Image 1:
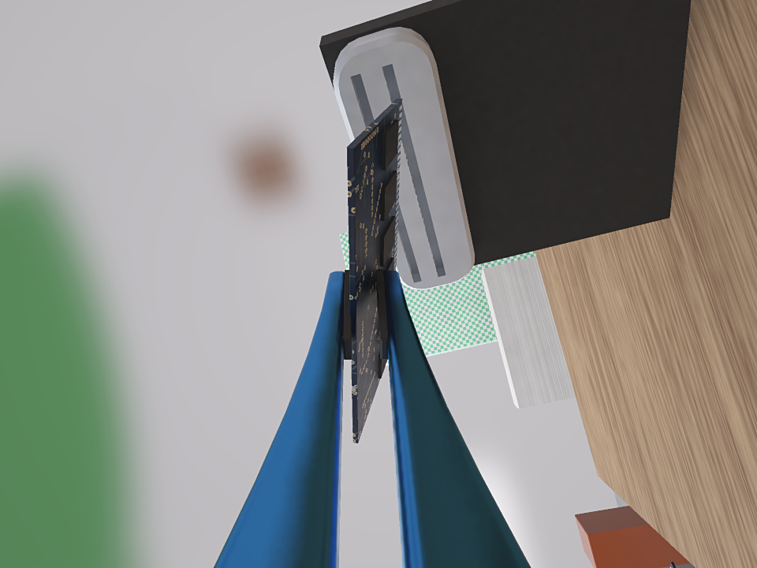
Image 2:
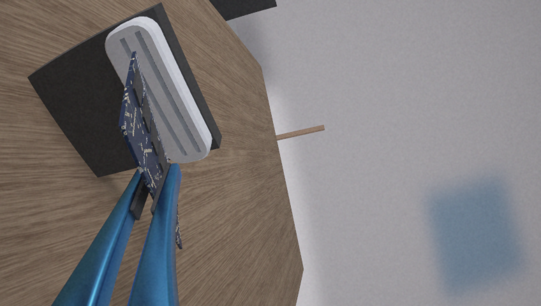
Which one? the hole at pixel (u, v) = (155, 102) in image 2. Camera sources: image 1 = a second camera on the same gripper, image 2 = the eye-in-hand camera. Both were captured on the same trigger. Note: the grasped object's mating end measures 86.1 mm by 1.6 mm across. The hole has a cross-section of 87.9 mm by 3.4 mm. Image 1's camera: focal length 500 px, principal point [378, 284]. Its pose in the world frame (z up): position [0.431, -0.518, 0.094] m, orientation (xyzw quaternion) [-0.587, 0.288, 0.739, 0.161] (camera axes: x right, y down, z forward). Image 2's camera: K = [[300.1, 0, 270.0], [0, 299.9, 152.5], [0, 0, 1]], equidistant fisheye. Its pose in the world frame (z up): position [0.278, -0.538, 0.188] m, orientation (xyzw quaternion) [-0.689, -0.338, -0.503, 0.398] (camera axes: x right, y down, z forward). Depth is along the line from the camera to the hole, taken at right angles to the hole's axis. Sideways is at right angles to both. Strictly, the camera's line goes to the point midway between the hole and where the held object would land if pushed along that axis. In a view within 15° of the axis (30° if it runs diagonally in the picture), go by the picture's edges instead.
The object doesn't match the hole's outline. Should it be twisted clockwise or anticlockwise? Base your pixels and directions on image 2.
anticlockwise
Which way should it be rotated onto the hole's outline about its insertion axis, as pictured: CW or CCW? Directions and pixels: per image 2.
CCW
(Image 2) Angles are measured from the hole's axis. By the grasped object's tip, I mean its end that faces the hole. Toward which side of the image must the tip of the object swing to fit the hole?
Right
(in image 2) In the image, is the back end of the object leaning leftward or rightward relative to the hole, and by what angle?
Rightward, 16.8°
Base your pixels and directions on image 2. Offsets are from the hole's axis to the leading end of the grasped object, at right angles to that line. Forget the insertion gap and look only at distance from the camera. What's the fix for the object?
Move it away from the camera.
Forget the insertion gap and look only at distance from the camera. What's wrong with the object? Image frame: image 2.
Too close to the camera.
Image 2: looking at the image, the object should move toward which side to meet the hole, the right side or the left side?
the left side
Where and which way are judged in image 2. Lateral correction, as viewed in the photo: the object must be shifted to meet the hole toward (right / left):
Left
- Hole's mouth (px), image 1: [418, 186]
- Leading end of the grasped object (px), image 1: [395, 236]
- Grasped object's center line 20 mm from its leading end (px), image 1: [381, 265]
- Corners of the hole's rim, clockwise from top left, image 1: [382, 68], [392, 64], [445, 274], [437, 276]
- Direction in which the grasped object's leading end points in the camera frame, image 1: [0.23, -0.51, 0.83]
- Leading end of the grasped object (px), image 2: [155, 124]
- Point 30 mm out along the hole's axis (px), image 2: [138, 132]
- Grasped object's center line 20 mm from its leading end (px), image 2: [155, 152]
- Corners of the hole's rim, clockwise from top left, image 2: [119, 40], [124, 38], [187, 154], [183, 155]
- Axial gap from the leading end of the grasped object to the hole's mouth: 28.3 mm
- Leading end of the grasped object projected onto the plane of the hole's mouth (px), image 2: [170, 97]
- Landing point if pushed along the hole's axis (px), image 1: [390, 194]
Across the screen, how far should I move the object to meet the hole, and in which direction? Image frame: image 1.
10.7 mm to the right
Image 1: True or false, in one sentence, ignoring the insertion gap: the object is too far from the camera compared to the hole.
True, it is too far from the camera.
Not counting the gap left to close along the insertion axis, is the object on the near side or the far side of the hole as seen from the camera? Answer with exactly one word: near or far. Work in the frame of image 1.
far
